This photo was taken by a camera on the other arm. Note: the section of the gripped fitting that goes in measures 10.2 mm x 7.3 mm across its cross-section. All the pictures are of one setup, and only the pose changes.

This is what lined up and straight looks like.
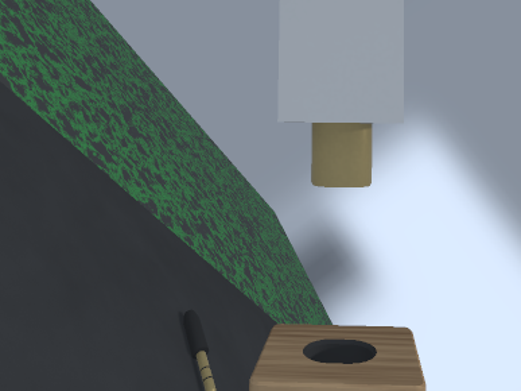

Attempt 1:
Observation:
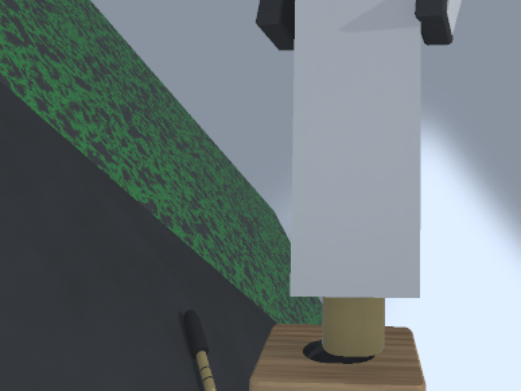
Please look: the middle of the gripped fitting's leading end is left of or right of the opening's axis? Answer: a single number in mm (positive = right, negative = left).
2.2
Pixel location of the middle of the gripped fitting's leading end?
(353, 347)
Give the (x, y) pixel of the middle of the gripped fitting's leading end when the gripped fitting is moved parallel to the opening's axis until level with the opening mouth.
(353, 353)
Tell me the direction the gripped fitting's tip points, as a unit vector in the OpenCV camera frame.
[-0.01, 1.00, -0.06]

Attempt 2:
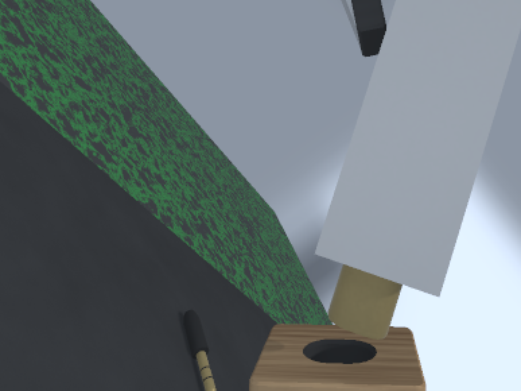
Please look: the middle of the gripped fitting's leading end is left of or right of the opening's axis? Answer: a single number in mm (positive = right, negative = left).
2.7
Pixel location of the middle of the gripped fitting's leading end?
(356, 325)
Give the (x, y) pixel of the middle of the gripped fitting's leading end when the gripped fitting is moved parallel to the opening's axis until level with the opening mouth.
(356, 355)
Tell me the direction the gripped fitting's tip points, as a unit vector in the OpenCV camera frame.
[-0.31, 0.95, -0.06]

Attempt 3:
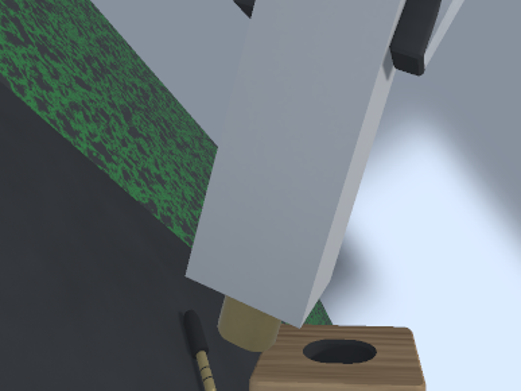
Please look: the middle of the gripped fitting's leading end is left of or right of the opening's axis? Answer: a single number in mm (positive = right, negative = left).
-15.5
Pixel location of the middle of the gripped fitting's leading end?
(246, 333)
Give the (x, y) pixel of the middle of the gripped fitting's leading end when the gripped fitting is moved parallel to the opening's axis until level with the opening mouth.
(246, 346)
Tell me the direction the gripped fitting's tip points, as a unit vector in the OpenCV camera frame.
[-0.28, 0.94, 0.18]

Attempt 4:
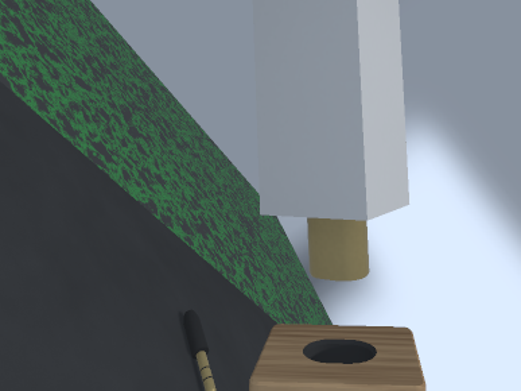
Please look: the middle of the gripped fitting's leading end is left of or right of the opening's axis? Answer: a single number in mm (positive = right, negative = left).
-0.2
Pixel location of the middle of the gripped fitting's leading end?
(339, 274)
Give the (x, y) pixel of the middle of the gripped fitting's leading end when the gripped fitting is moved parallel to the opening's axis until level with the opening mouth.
(338, 354)
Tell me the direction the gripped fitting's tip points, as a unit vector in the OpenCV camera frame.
[0.05, 1.00, -0.07]

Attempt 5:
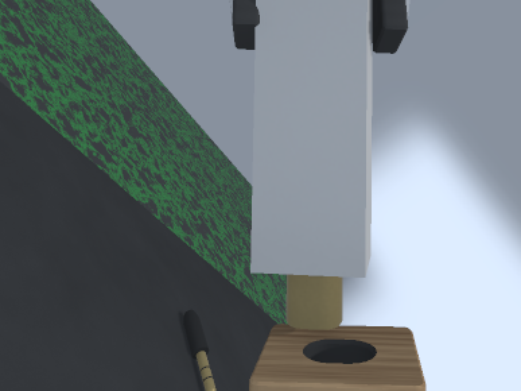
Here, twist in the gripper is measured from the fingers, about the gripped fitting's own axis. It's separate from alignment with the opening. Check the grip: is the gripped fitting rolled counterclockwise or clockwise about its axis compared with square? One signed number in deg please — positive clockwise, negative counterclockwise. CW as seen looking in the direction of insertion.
14
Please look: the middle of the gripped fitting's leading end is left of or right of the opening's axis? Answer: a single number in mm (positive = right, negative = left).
-4.5
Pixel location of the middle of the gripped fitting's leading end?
(314, 322)
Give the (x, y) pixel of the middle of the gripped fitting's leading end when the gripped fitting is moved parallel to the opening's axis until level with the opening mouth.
(314, 331)
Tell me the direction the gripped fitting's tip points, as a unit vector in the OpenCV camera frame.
[-0.01, 1.00, -0.06]

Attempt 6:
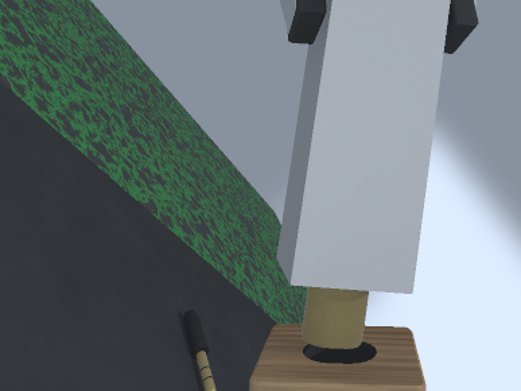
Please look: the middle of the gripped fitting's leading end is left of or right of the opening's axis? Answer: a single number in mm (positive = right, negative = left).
-1.4
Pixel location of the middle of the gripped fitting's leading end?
(331, 339)
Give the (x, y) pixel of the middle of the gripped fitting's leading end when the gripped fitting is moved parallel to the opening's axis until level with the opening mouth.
(331, 351)
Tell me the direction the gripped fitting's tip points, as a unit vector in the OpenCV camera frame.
[-0.14, 0.99, -0.08]

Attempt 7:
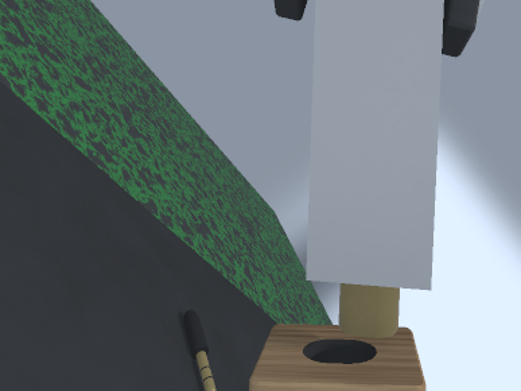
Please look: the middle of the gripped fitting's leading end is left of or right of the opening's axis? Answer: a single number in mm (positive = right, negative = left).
4.7
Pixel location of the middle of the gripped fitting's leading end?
(368, 327)
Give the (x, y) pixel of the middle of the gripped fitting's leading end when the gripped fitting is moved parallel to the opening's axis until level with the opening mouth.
(368, 343)
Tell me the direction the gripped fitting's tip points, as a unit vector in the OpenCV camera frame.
[-0.04, 1.00, 0.04]
